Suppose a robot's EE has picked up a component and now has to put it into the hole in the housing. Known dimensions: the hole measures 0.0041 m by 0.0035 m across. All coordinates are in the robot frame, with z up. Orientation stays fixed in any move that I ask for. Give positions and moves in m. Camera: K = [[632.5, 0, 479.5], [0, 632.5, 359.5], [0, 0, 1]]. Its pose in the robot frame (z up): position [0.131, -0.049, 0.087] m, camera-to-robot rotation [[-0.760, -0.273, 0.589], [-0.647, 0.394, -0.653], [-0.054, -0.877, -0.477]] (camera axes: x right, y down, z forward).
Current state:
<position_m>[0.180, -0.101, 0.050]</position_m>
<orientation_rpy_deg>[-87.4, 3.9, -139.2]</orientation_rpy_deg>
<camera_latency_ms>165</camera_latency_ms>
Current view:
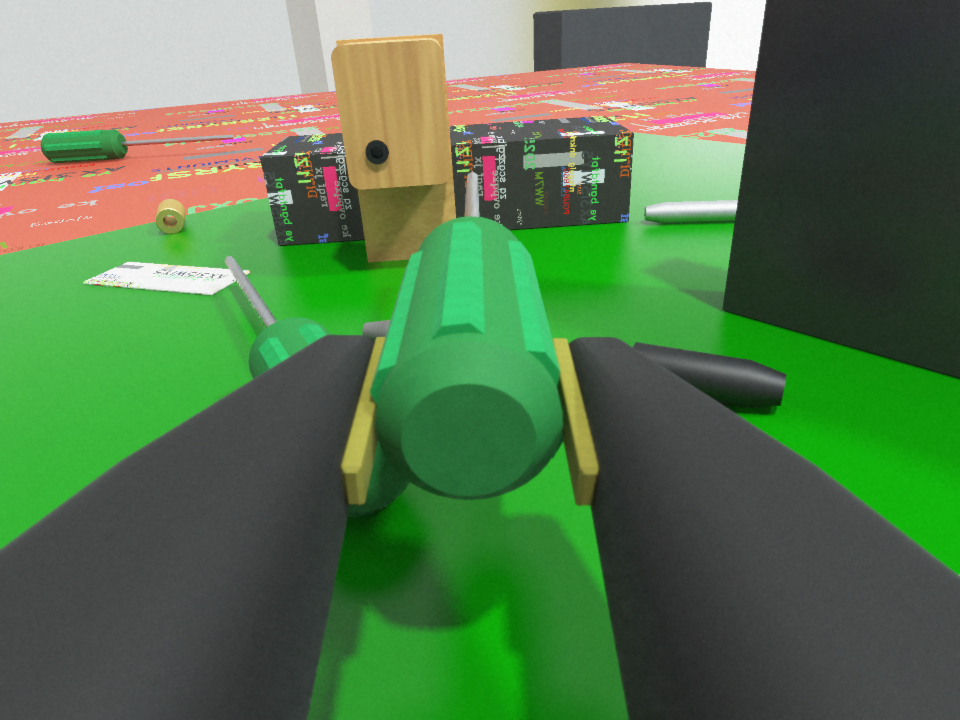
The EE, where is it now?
[0.180, -0.101, 0.050]
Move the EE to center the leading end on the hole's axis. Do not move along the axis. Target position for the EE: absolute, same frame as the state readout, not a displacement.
[0.200, -0.082, 0.056]
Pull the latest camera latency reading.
165 ms
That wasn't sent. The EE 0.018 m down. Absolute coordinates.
[0.180, -0.101, 0.032]
